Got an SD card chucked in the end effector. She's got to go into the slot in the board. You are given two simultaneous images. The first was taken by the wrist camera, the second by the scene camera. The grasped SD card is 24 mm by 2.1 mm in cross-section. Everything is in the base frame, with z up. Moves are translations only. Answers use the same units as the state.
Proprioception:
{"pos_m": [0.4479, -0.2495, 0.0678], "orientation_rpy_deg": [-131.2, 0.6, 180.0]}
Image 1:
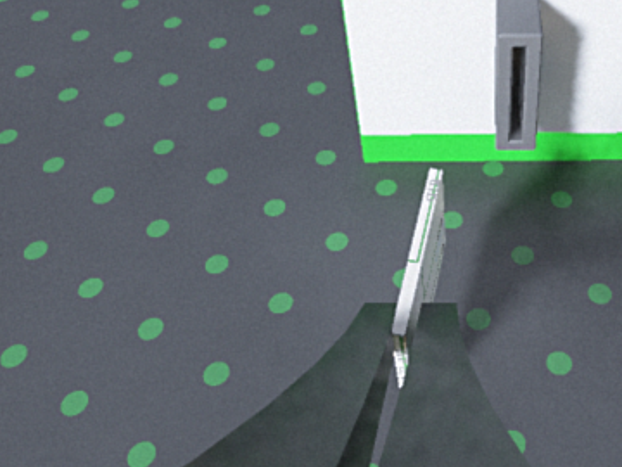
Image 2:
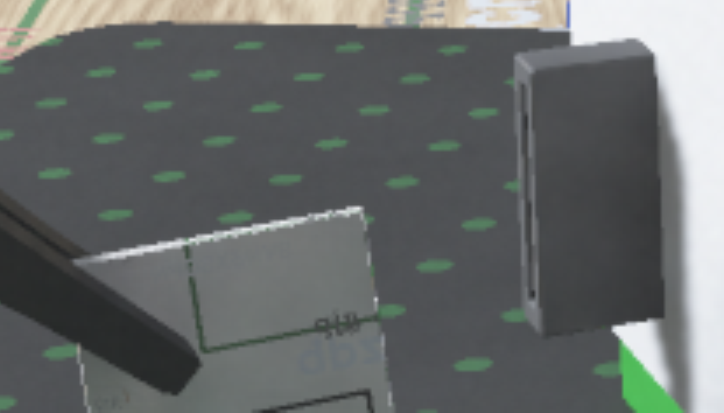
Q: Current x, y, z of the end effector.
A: [0.4479, -0.2495, 0.0678]
